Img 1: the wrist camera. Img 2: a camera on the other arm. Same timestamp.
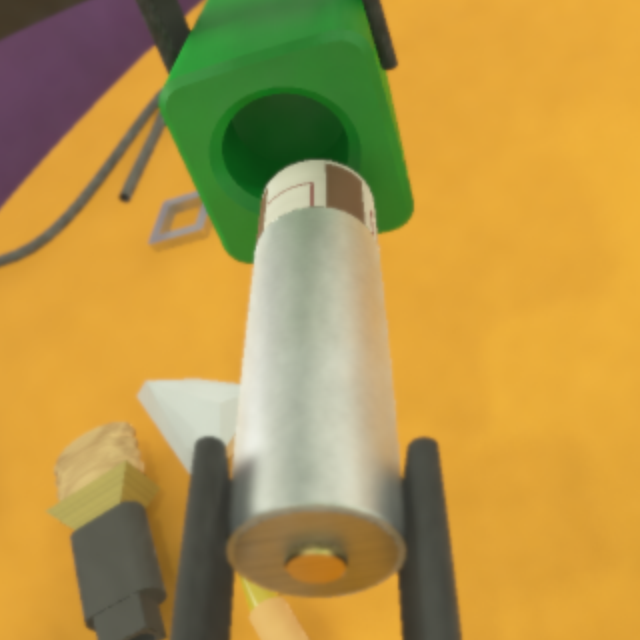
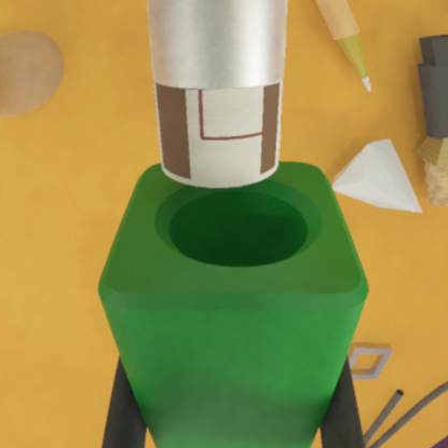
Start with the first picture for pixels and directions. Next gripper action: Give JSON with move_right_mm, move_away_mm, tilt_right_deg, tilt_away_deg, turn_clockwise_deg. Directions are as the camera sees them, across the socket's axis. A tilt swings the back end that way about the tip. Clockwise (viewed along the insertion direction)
{"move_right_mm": -5.6, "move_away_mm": -7.2, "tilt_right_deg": 0, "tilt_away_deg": 0, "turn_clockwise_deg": 0}
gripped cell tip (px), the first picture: (317, 208)
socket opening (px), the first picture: (285, 155)
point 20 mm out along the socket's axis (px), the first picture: (279, 220)
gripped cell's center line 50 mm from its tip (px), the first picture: (316, 443)
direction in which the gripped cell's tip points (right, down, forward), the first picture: [0.00, -0.77, 0.64]
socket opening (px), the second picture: (238, 213)
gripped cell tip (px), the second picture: (219, 162)
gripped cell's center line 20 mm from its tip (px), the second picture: (217, 38)
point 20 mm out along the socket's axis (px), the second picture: (239, 79)
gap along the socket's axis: 4.3 mm
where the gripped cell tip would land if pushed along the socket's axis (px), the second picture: (220, 185)
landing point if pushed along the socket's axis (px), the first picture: (317, 195)
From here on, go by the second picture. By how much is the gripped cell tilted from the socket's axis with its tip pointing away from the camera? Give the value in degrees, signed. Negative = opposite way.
0
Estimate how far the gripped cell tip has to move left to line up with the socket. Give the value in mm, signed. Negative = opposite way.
-2.7
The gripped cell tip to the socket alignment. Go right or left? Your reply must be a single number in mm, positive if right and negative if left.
2.7
